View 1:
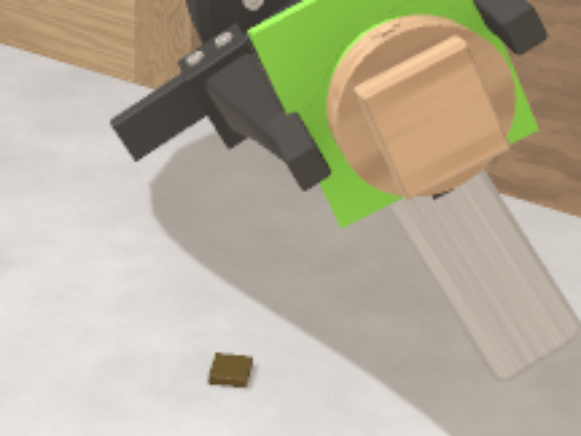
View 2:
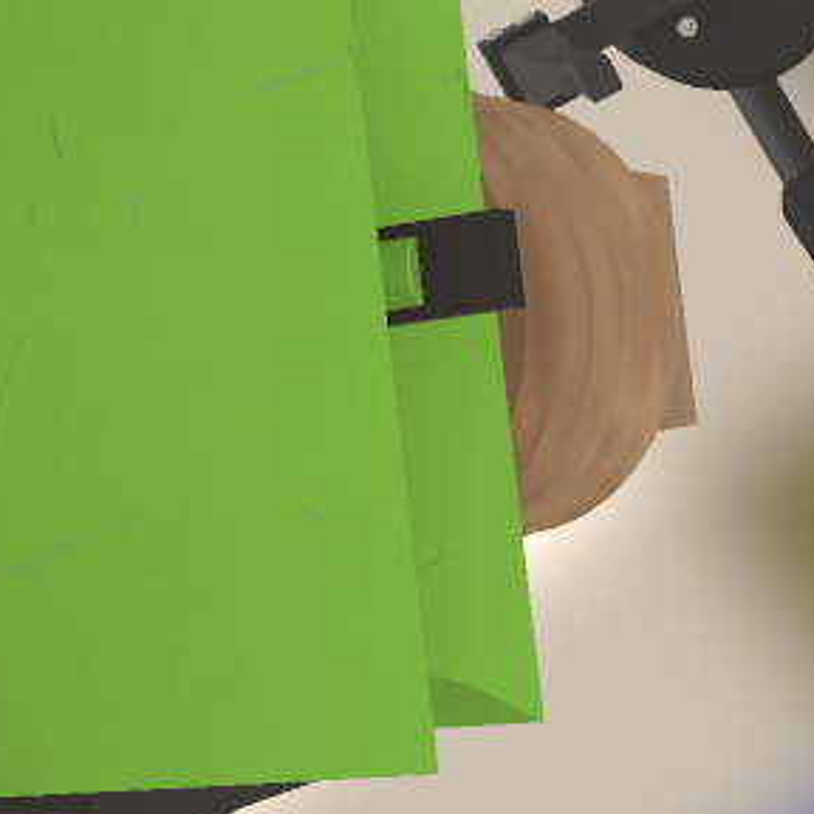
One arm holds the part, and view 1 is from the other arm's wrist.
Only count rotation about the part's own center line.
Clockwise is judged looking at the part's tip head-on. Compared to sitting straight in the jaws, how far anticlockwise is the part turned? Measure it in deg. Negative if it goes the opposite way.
-5.5

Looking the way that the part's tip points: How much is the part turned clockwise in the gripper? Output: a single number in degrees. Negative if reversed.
-5.5

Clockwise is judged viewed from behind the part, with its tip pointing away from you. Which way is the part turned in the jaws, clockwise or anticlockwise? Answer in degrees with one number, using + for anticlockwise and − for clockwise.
5.5

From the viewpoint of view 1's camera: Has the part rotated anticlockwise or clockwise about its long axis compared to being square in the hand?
clockwise
